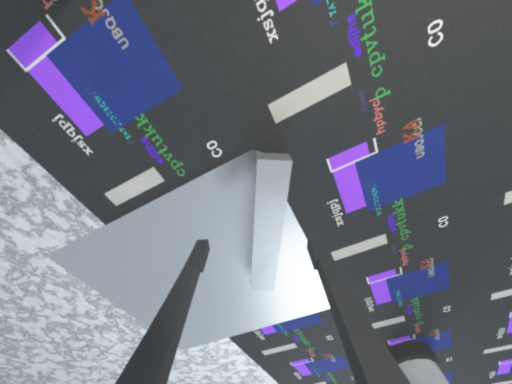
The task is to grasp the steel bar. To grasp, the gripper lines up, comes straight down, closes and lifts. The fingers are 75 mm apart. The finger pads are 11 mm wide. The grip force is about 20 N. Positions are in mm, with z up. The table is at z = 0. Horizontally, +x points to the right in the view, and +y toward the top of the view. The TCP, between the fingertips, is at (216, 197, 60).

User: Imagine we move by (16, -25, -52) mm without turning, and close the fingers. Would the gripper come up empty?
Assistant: No
